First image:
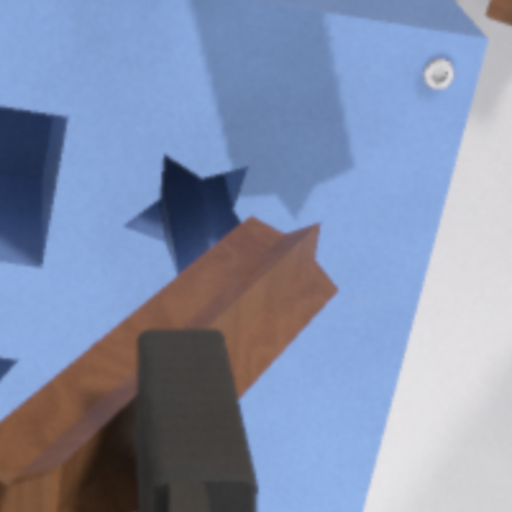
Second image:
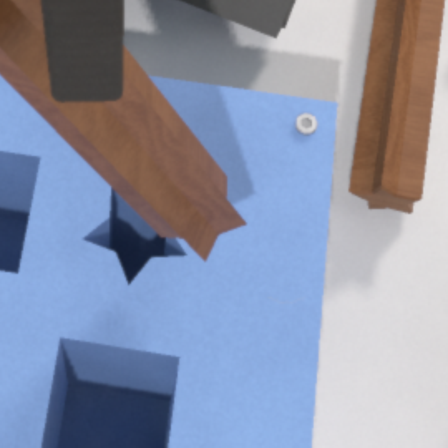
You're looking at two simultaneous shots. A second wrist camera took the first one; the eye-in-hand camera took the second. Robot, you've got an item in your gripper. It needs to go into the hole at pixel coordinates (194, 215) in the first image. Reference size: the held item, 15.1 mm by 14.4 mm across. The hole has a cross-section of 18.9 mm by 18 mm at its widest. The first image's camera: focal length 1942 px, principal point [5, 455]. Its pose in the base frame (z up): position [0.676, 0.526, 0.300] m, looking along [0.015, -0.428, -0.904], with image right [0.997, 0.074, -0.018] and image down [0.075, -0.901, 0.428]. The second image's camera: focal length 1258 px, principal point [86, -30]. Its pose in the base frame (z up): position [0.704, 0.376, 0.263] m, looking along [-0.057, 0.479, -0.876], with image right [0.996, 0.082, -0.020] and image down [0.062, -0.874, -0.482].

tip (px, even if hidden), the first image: [284, 265]
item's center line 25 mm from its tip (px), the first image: [230, 316]
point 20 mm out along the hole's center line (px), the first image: [205, 265]
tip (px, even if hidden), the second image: [204, 217]
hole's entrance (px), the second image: [137, 230]
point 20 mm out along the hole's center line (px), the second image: [138, 193]
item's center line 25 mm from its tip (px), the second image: [152, 159]
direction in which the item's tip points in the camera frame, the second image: [0.39, 0.51, 0.77]
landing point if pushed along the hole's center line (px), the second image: [199, 242]
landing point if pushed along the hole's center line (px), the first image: [273, 230]

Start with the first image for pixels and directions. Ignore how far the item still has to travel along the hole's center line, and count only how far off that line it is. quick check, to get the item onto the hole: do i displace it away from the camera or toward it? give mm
toward the camera, 5 mm

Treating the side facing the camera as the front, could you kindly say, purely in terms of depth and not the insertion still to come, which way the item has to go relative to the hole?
Toward the front

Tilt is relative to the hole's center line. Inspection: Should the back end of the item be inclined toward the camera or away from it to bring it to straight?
The back end should be inclined 11° away from the camera.

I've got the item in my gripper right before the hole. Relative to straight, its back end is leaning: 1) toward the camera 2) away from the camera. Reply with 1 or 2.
1

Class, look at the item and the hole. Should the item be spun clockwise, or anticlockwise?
clockwise

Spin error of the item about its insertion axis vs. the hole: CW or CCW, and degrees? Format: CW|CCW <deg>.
CCW 10

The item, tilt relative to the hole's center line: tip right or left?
right

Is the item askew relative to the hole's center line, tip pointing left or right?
right

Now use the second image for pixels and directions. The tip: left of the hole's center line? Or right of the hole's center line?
right

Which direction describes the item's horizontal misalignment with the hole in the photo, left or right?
Right
